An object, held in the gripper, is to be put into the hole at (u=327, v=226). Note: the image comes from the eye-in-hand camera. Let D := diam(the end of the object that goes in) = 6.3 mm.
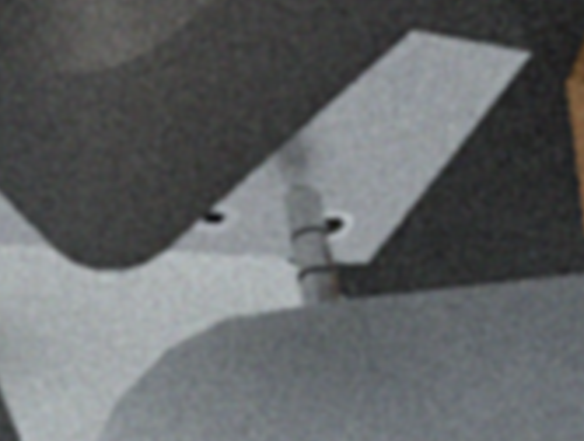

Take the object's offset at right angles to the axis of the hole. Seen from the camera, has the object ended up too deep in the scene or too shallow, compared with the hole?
Too shallow
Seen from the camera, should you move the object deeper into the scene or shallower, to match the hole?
Deeper
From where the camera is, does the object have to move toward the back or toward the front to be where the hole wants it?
back
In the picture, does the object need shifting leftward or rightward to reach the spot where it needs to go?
It needs shifting rightward.
